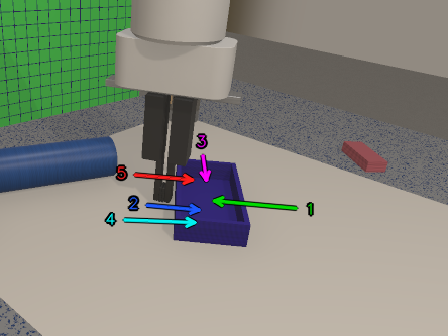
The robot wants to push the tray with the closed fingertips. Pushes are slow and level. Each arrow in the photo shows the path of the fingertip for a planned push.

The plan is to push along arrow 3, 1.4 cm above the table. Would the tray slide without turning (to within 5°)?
Yes.
